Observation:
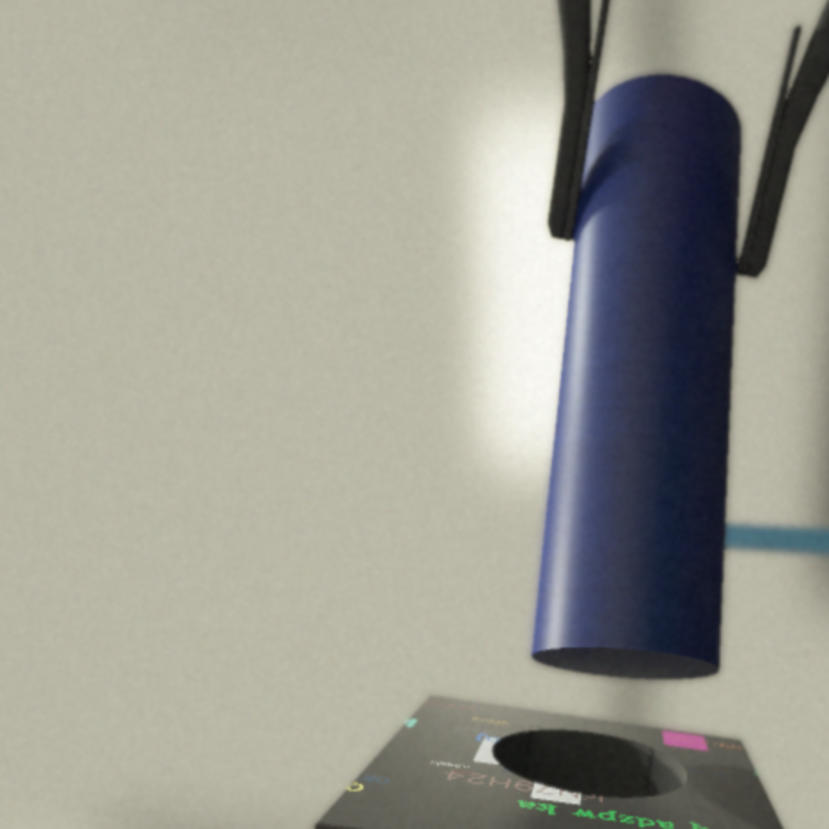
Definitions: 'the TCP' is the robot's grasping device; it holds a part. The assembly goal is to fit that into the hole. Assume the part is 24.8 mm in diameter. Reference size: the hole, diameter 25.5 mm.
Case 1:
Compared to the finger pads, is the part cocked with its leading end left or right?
Right
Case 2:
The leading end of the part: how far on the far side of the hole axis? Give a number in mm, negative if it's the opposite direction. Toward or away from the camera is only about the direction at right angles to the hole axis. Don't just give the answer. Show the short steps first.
Leading end at [624, 665], hole at [589, 760]
Gap along the axis ≈ 12.5 mm
Pushed straight in, it lands at [611, 758]
Its miss has a component of 5.3 px to the far side
Scale that way ≈ 2.41 px/mm
Offset = 5.3 / 2.41 = 2.2 mm
So: 2.2
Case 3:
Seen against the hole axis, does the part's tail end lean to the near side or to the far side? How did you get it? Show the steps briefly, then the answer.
If it were straight, the part would be seen about 78° from end-on
It's seen about 99° from end-on
Its tail end leans 99 - 78 = 21° to the far side, so its leading end points to the near side
So: Far side
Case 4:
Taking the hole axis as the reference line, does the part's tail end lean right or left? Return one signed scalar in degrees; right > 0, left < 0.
-4
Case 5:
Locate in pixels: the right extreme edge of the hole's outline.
[687, 774]
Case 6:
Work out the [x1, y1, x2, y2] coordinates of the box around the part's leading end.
[530, 646, 720, 680]
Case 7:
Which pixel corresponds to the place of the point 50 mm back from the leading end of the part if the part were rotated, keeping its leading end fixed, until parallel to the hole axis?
[681, 276]
